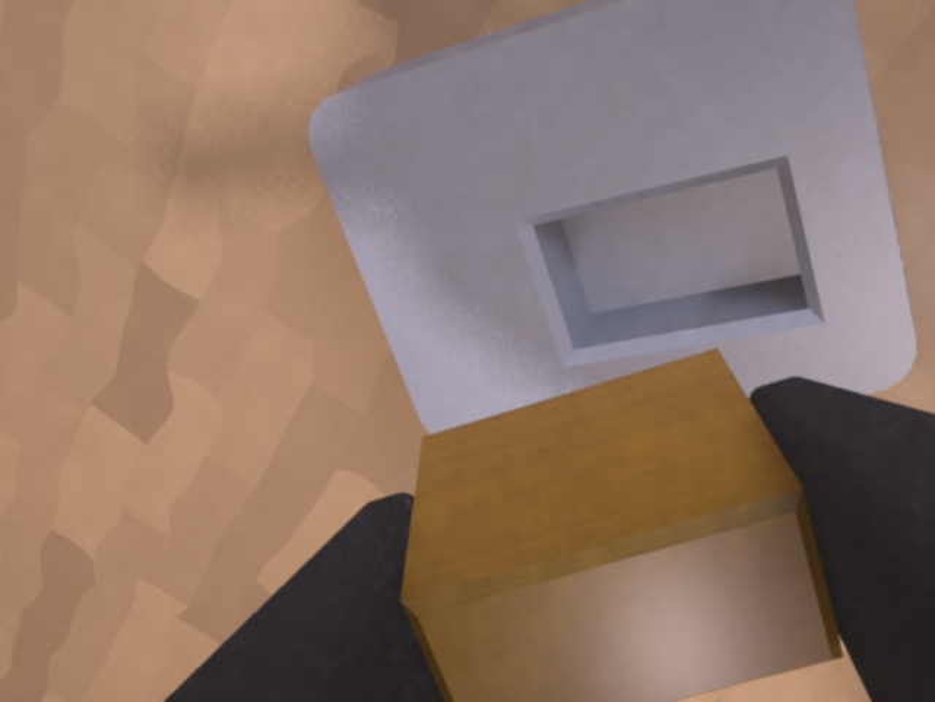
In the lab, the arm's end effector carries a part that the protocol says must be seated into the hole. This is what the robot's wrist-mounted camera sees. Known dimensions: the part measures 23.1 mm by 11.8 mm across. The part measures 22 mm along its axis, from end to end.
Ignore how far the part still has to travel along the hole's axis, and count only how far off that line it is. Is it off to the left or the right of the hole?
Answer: left
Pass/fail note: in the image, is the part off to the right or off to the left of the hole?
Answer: Off to the left
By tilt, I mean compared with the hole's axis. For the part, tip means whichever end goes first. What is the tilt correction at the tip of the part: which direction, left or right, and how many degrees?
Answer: Right, 15°
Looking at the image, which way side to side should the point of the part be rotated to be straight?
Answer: Right
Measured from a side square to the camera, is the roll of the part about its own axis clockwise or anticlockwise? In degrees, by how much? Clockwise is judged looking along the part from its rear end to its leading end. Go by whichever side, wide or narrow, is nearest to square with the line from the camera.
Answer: 6° anticlockwise
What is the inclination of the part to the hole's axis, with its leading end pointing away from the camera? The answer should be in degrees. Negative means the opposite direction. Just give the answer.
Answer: 11
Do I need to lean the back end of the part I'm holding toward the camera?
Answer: No.
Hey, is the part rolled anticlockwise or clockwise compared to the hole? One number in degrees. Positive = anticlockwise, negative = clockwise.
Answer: 0
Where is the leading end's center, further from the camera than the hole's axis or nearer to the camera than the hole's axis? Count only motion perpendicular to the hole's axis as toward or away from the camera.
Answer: Nearer
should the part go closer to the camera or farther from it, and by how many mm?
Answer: farther from the camera, 1 mm
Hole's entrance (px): (665, 270)
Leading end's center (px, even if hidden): (587, 454)
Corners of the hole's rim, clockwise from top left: (529, 229), (776, 172), (808, 314), (571, 355)
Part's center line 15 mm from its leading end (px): (610, 564)
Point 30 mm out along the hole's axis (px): (615, 403)
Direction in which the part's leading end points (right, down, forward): [0.01, -0.37, 0.93]
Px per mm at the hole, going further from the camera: 8.2
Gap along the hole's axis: 40 mm
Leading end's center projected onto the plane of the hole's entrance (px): (663, 261)
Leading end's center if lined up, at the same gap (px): (591, 467)
